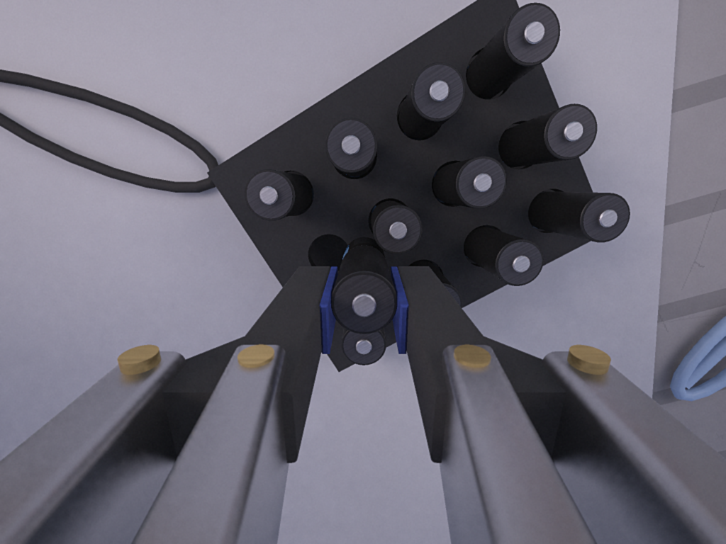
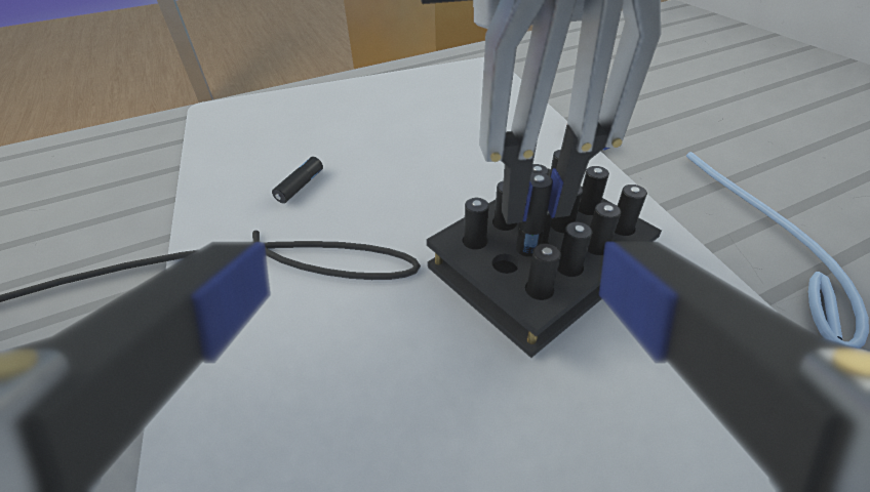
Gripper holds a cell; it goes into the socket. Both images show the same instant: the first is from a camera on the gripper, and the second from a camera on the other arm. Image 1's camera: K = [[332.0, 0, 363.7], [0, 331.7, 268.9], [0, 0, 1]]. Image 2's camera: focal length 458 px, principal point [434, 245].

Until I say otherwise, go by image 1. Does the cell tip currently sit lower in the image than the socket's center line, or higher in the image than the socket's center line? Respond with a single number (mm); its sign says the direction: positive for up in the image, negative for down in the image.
+1.2
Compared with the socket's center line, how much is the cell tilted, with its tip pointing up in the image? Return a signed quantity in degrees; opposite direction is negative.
0
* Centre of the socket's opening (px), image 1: [329, 255]
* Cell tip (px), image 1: [364, 256]
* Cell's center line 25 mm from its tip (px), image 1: [364, 274]
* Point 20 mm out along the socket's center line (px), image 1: [323, 267]
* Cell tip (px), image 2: [528, 248]
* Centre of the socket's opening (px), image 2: [505, 263]
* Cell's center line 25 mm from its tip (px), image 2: [533, 216]
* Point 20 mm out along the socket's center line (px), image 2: [508, 239]
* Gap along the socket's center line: 8.5 mm
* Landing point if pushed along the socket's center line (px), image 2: [526, 258]
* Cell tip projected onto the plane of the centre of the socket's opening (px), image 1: [364, 252]
